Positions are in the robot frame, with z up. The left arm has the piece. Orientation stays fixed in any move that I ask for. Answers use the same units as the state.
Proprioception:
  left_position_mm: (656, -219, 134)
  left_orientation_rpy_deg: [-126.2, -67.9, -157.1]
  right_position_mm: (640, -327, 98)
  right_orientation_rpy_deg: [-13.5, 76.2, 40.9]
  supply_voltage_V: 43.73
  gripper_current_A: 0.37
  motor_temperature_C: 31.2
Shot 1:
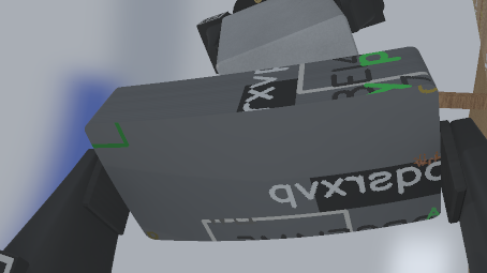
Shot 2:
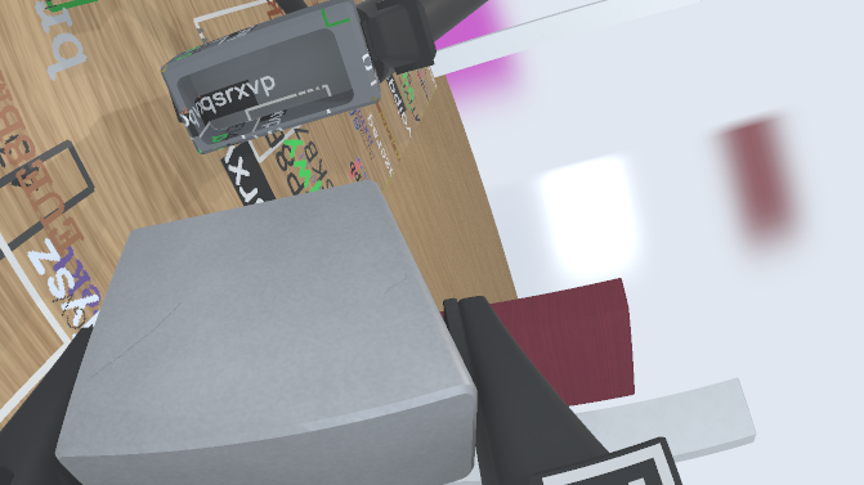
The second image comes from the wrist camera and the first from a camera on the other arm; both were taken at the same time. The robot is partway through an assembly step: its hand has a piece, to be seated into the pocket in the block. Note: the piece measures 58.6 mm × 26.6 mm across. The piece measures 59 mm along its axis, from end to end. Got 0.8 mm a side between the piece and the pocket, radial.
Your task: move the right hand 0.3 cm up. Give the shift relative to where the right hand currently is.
(0, 0, 3)
